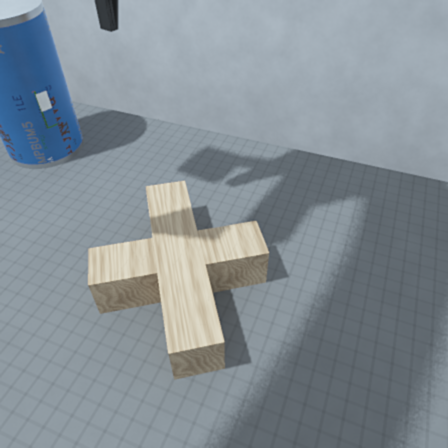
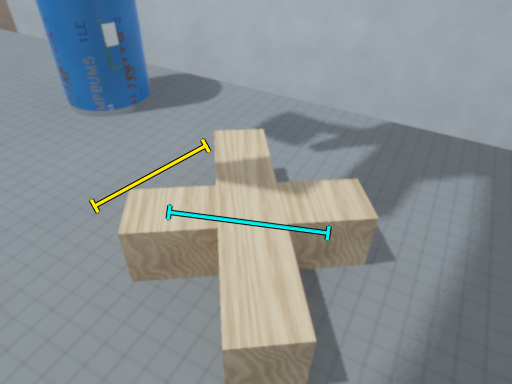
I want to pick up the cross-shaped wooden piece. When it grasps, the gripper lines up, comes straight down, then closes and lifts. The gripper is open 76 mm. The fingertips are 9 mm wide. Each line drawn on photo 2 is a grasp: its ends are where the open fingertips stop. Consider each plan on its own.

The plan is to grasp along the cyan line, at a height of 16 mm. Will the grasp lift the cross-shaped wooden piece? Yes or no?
No

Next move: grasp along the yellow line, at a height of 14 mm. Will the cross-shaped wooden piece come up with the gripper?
No.
